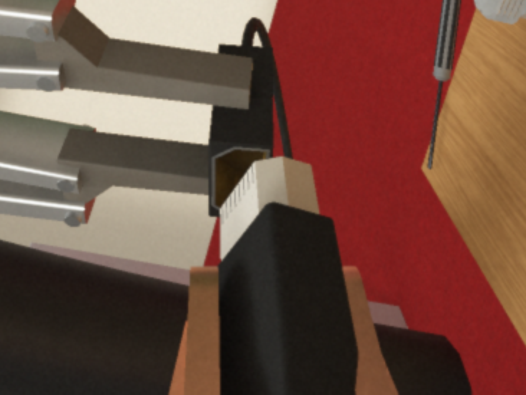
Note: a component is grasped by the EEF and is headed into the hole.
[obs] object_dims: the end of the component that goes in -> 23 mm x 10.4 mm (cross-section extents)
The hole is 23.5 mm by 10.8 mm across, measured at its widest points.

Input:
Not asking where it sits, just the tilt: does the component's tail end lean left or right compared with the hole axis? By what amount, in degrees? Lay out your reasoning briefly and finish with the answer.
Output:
Tip at (260, 191)
30 mm back along its center line: (275, 375)
If it were straight, that would be at (258, 375)
The difference has a component of 17.3 px right
At about 6.54 px/mm, that's 17.3 / 6.54 = 2.6 mm
Its tail end leans asin(2.6 / 30) = 5° that way, so its tip points left
Answer: right, 5 degrees

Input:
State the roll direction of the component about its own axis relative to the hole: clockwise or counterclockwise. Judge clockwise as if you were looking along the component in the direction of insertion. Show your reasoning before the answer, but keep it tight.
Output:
Across its tip, its midline runs from (236, 184) to (283, 198)
Matched to the hole, that would run from (234, 191) to (286, 191)
So it's rolled about 24° clockwise
Answer: clockwise

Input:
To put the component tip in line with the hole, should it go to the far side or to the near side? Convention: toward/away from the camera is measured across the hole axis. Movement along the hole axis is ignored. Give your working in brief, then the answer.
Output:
Tip at (260, 191), hole at (239, 184)
Gap along the axis ≈ 7.9 mm
Pushed straight in, it lands at (260, 156)
Its miss has a component of 29.6 px to the near side
Scale that way ≈ 2.96 px/mm
Offset = 29.6 / 2.96 = 10.0 mm
Answer: far side

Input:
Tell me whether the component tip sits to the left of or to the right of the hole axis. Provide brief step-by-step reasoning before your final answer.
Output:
Tip at (260, 191), hole at (239, 184)
Gap along the axis ≈ 7.9 mm
Pushed straight in, it lands at (260, 156)
Its miss has a component of 20.7 px right
Scale that way ≈ 4.65 px/mm
Offset = 20.7 / 4.65 = 4.5 mm
Answer: right
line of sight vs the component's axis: 56 degrees
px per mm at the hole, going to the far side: 2.8
